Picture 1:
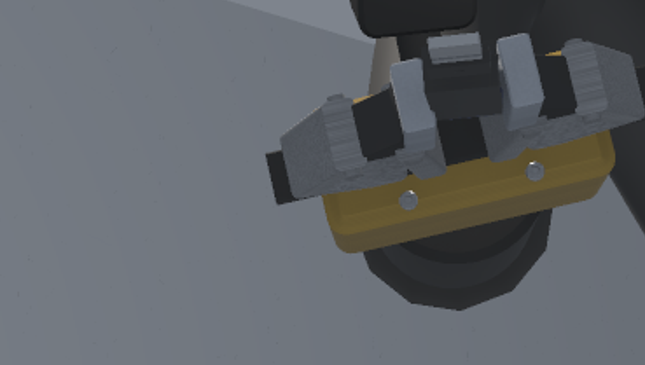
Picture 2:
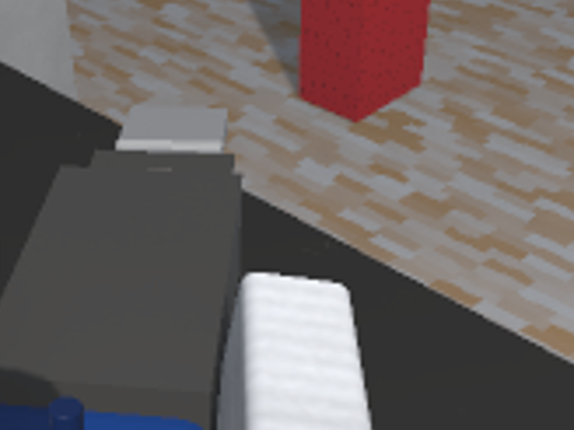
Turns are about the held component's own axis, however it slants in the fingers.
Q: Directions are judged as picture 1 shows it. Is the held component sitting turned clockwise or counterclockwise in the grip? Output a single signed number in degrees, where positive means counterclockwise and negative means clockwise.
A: -9
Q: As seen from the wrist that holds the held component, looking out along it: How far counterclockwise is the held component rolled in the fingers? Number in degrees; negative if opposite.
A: 9
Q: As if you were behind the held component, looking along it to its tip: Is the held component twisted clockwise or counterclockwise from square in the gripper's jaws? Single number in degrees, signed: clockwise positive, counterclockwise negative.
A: -9
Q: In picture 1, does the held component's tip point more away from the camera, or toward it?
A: toward
